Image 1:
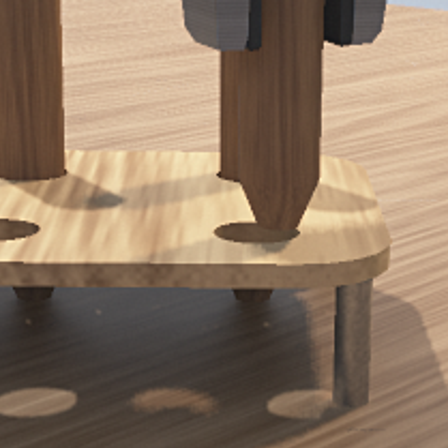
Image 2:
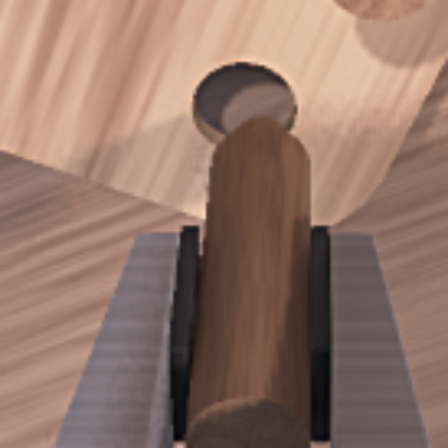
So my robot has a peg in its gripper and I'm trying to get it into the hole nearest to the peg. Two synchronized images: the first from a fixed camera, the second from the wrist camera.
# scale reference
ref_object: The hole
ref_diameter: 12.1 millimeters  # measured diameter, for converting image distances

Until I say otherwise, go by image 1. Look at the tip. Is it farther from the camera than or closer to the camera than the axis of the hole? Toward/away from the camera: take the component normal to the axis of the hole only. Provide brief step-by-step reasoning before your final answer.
Image 1: tip at x=278, y=225, hole at x=256, y=232
Image 2: tip at x=262, y=136, hole at x=244, y=109
Let g be the gap along the axis, d the offset away from image 1's camera, and s the offset to the right in image 1
s ≈ 3.0 mm
In image 1 it looks 1.0 mm out along the axis: 0.97 g + 0.26 d = 1.0
In image 2 it looks 3.0 mm out along the axis: 0.51 g - 0.81 d + 0.29 s = 3.0
Solving: g = 1.5 mm, d = -1.7 mm
So: Closer
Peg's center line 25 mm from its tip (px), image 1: x=281, y=44
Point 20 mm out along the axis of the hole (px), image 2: x=238, y=205
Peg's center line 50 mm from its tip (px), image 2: x=248, y=425
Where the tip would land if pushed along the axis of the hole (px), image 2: x=262, y=129
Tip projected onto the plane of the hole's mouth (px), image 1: x=277, y=235

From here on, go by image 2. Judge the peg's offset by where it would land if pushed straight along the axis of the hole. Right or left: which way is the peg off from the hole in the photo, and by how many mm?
Right, 2.2 mm
